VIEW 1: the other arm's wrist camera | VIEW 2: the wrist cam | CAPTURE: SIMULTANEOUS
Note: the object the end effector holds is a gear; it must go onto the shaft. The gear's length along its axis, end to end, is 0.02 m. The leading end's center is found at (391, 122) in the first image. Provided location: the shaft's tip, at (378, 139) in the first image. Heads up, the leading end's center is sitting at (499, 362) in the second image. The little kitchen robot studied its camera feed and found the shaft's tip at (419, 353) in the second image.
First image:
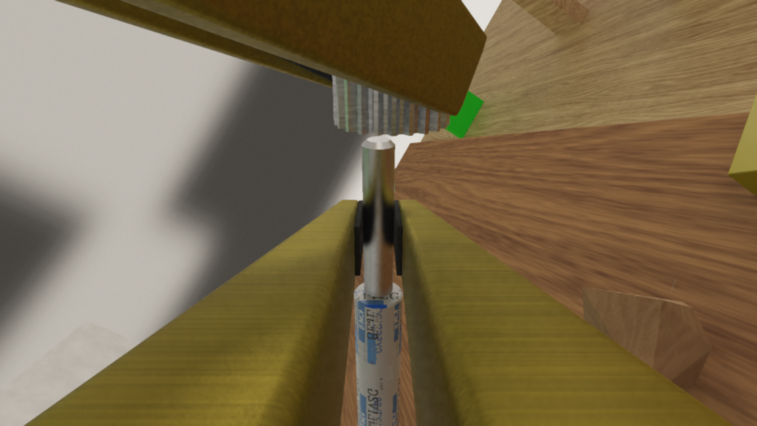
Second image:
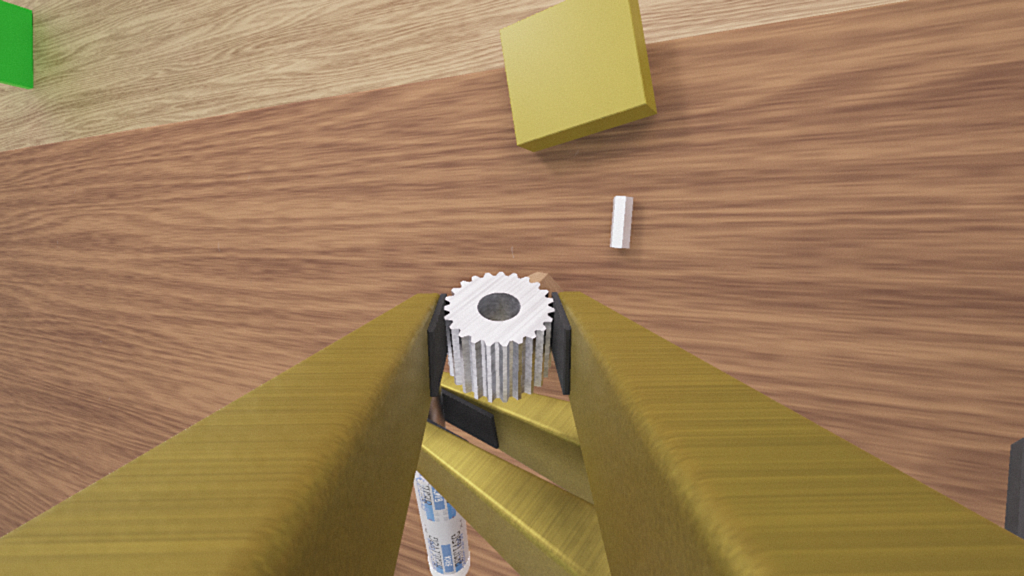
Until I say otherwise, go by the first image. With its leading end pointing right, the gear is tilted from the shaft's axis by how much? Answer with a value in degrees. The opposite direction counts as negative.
0.0
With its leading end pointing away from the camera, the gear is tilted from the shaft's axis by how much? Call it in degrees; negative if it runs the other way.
0.0
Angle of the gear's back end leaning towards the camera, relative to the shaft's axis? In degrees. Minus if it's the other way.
0.0
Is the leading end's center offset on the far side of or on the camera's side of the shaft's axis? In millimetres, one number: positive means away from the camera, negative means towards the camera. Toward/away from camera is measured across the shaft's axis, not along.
-28.3
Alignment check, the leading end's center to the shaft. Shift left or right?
left
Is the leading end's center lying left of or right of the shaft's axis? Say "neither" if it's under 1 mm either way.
right
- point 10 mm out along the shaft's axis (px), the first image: (378, 106)
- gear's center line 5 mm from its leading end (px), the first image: (391, 100)
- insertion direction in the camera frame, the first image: [0.00, 0.91, 0.42]
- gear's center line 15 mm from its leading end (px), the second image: (499, 321)
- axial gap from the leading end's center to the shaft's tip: 11.6 mm
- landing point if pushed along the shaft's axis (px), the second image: (500, 390)
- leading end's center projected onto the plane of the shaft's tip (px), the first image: (390, 168)
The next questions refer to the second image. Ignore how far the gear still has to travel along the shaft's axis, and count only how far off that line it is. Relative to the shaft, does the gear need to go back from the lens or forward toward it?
Back from the lens, 17.6 mm.
